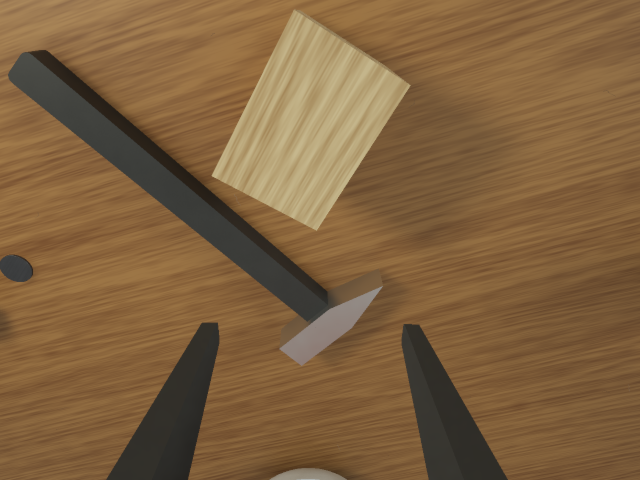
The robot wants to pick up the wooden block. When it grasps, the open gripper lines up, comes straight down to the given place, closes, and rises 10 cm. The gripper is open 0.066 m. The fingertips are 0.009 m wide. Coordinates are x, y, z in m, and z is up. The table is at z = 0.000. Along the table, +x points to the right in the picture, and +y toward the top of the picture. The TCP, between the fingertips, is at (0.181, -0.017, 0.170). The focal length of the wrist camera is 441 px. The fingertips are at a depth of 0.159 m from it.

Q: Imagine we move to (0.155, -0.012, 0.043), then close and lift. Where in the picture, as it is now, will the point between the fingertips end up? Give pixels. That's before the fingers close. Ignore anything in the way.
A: (269, 190)

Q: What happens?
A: A finger hits the wooden block on the way in.
